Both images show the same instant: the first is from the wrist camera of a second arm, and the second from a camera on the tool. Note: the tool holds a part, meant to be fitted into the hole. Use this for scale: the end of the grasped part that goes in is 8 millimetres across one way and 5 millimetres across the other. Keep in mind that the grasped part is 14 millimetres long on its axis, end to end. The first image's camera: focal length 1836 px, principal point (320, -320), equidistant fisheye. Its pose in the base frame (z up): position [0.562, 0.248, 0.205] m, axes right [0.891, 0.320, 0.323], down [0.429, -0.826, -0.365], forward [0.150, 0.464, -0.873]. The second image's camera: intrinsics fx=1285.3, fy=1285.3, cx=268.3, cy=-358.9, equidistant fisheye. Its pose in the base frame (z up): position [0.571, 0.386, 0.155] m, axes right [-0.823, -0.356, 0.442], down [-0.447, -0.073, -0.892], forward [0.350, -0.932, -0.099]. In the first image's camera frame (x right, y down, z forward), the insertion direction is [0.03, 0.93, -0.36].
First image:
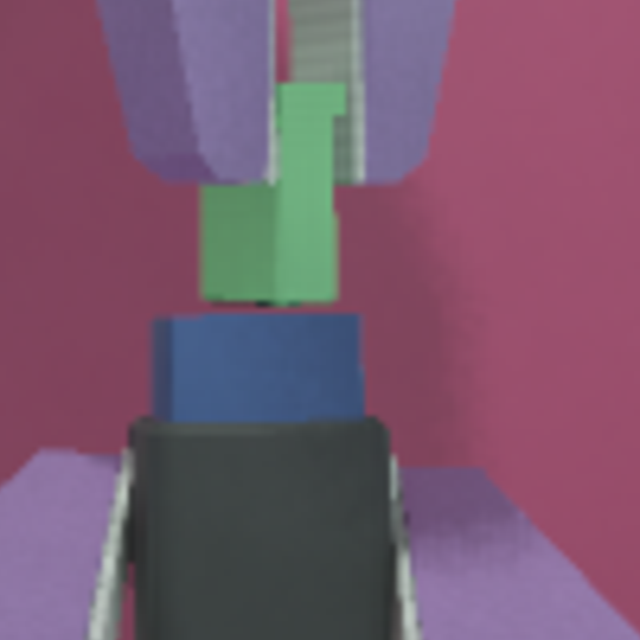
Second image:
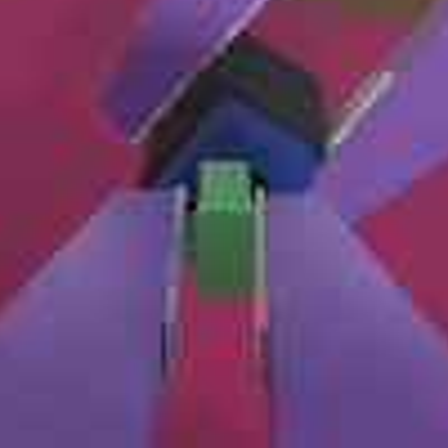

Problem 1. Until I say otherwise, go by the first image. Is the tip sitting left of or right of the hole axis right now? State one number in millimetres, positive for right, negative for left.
1.2

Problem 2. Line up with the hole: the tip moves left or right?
left

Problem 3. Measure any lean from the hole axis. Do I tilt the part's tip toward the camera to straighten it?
Yes.

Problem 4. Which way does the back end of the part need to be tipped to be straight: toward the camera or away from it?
The back end needs to be tipped away from the camera.

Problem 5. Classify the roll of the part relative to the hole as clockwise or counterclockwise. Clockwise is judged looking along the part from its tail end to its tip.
counterclockwise
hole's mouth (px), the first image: (250, 316)
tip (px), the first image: (268, 302)
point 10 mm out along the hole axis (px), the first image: (246, 166)
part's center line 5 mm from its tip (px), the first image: (267, 227)
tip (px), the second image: (223, 193)
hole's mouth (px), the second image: (229, 199)
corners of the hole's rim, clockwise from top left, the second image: (230, 156), (275, 184), (227, 241), (183, 214)
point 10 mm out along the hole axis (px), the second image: (224, 248)
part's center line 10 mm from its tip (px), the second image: (224, 235)
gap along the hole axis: 0.9 mm
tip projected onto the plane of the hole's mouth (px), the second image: (223, 189)
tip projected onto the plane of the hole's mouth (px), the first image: (269, 316)

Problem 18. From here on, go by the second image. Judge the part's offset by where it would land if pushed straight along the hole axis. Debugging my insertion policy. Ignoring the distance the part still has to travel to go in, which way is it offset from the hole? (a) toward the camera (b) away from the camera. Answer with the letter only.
a

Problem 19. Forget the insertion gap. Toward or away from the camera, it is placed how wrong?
Too much toward the camera

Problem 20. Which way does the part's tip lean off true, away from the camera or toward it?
Away
